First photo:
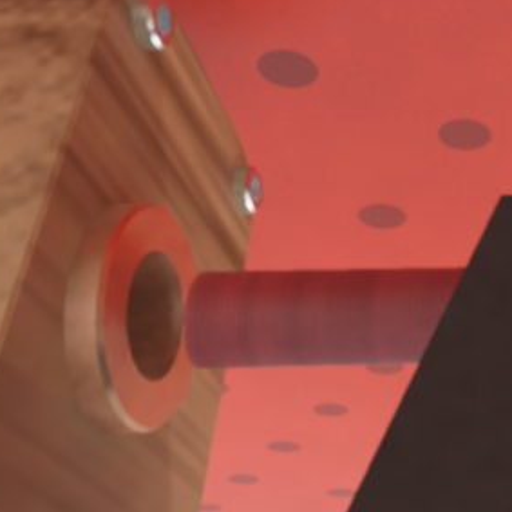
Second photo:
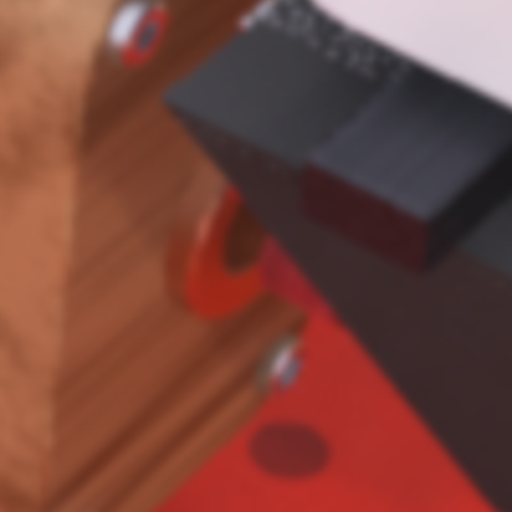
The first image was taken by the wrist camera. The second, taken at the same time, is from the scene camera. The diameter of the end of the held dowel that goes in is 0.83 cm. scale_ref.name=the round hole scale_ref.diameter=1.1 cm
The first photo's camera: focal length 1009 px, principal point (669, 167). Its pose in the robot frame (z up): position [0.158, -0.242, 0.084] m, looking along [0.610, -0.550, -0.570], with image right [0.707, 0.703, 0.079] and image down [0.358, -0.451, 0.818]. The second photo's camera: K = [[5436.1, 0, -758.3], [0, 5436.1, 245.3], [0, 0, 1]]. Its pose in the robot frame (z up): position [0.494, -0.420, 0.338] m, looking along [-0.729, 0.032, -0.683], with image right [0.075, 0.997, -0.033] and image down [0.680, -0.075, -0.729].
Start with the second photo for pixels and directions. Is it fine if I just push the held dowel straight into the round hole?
Yes. It's lined up and straight, so slide it straight in.
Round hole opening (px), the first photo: (156, 315)
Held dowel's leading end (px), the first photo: (203, 319)
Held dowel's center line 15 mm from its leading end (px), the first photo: (381, 316)
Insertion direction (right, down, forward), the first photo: [-1.00, 0.05, -0.07]
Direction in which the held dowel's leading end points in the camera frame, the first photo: [-1.00, 0.01, -0.06]
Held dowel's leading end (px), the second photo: (289, 242)
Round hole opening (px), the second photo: (263, 214)
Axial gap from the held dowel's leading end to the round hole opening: 3.4 mm
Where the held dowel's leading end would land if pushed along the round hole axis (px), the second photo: (253, 222)
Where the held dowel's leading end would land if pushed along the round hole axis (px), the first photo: (162, 322)

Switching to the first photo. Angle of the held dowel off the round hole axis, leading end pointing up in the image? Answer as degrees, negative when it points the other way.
2.1

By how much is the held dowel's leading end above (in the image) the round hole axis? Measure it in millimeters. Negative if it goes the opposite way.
-0.6
